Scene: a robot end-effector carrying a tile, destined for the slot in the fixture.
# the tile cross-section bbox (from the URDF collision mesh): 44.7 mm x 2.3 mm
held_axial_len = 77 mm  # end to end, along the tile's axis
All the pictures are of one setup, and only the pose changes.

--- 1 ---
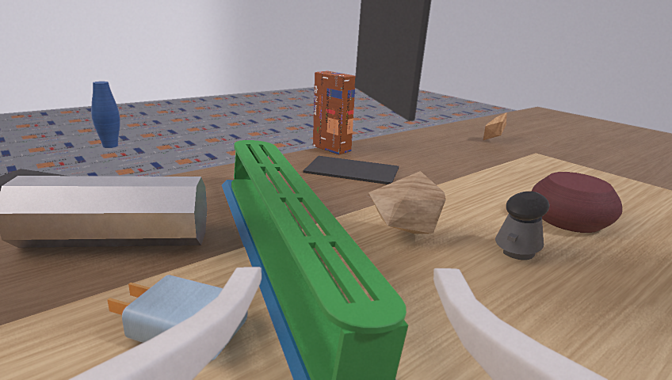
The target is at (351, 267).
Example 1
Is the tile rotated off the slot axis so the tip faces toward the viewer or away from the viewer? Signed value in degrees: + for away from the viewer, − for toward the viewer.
7
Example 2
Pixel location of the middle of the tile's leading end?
(381, 102)
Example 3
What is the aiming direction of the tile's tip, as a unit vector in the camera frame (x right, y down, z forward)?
[-0.06, 0.90, 0.44]

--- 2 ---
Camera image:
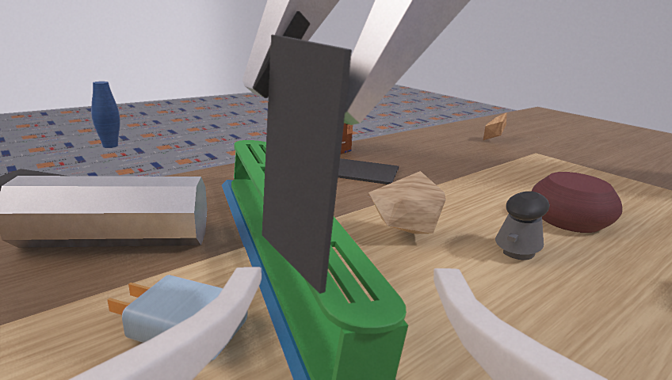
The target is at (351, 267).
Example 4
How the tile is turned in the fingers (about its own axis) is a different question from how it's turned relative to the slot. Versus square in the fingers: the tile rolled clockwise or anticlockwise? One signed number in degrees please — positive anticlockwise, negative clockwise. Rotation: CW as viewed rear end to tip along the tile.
-11
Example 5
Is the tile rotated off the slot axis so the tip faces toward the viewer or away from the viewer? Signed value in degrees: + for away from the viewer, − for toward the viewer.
1
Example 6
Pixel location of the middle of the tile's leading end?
(290, 261)
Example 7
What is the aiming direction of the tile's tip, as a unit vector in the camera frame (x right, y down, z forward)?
[-0.10, 0.93, 0.36]

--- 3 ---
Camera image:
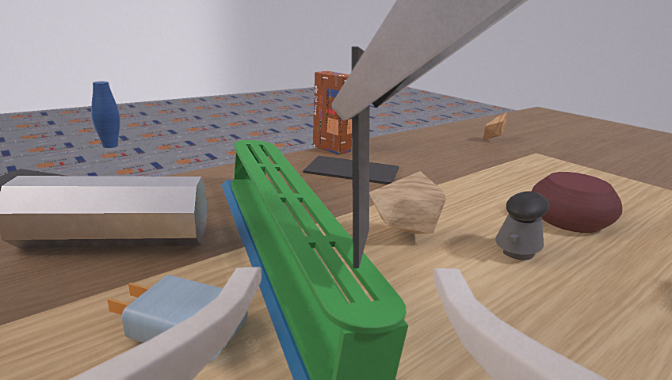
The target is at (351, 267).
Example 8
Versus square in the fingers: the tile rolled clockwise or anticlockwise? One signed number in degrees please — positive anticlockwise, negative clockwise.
9
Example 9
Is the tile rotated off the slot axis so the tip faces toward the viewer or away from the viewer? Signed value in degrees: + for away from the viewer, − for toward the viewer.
-5
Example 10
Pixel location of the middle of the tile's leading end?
(362, 246)
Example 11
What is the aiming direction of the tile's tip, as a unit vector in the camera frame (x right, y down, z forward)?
[0.02, 0.97, 0.24]

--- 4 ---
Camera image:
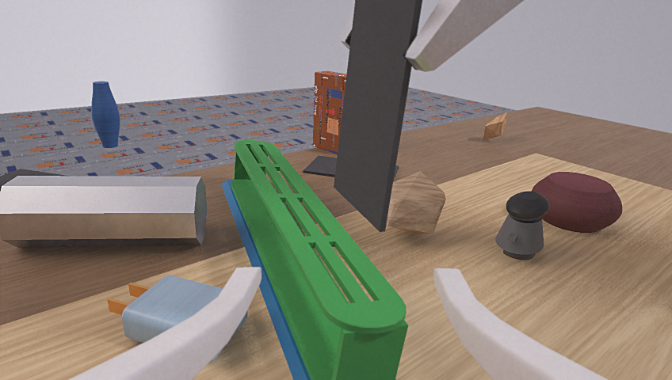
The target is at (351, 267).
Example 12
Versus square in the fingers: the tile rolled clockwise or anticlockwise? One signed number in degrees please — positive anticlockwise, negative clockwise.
0
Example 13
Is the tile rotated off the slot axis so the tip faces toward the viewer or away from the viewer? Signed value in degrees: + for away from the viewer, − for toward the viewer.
0
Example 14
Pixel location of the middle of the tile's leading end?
(356, 207)
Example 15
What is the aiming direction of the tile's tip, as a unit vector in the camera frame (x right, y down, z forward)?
[-0.11, 0.94, 0.33]

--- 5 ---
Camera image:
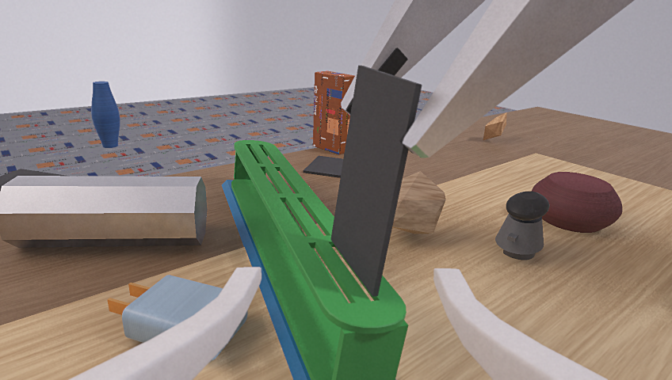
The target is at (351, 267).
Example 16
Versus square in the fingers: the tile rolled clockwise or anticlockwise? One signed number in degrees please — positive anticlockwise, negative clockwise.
0
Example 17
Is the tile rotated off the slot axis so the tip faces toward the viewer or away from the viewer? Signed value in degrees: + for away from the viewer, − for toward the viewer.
0
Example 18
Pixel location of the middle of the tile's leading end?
(351, 265)
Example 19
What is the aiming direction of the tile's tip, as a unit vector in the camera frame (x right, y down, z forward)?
[-0.14, 0.93, 0.34]

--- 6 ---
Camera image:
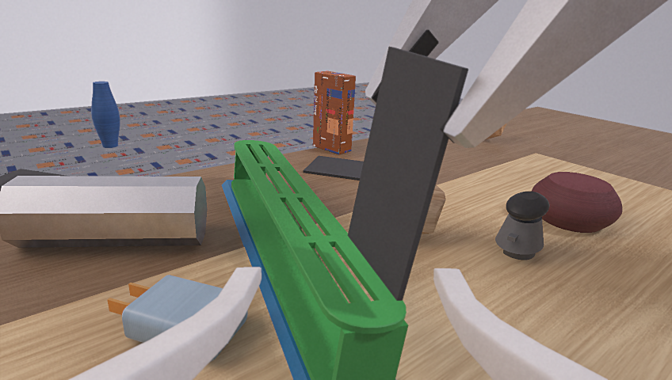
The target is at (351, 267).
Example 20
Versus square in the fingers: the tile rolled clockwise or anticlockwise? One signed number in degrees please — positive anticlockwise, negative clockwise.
0
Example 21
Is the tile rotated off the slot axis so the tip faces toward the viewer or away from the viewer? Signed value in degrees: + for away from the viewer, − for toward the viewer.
1
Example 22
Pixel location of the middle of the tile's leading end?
(371, 264)
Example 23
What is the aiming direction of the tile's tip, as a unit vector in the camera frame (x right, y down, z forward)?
[-0.18, 0.91, 0.36]

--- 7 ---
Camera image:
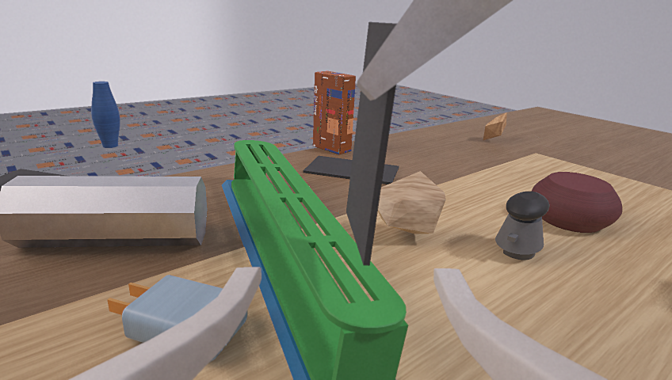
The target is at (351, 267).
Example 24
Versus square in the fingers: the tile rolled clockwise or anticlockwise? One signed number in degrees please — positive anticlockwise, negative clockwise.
18
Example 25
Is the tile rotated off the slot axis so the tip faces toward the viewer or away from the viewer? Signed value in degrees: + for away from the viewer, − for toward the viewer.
1
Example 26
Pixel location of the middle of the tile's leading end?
(356, 235)
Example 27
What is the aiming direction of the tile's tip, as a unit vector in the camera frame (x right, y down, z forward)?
[-0.10, 0.93, 0.35]

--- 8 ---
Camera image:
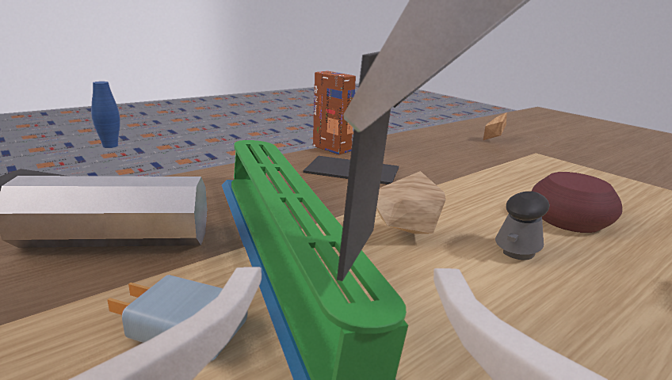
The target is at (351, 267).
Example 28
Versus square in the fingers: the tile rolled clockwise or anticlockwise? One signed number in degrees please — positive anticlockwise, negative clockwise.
0
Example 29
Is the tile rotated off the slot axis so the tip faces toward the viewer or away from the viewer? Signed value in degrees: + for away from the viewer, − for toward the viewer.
2
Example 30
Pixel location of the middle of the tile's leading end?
(357, 252)
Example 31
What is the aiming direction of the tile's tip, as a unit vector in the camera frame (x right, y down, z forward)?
[-0.10, 0.92, 0.37]
